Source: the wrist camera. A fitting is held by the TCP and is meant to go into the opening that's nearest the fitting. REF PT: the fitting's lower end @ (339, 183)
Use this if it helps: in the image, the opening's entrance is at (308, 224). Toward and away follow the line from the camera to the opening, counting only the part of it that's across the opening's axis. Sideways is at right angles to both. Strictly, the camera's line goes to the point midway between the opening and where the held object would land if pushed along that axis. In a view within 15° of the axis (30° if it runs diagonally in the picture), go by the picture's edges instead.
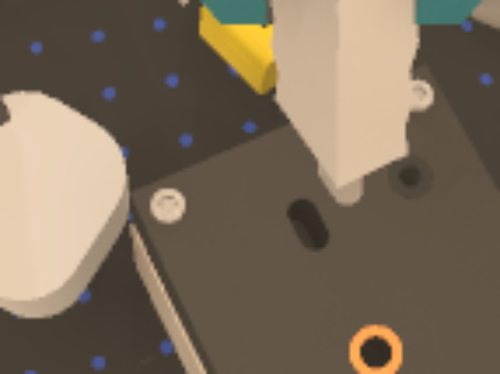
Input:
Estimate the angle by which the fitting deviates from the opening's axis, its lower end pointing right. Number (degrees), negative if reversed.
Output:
16

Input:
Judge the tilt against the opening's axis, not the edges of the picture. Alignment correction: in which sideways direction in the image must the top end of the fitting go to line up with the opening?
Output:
Right

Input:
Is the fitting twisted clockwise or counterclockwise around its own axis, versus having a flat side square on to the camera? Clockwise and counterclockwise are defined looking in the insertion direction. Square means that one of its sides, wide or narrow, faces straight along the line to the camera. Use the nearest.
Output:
Counterclockwise

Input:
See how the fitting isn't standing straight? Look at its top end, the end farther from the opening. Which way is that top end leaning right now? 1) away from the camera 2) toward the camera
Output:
1

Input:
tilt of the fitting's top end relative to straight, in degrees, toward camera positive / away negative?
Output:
-11°

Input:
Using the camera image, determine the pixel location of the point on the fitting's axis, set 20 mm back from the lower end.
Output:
(340, 105)

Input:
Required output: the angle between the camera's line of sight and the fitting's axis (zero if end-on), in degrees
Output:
34°

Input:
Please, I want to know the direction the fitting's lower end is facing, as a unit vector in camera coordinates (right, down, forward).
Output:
[0.00, 0.62, 0.78]

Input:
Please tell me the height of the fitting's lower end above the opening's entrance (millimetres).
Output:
30.4 mm

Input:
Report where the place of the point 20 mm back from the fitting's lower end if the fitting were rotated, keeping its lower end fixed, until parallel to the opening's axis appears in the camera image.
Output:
(363, 141)
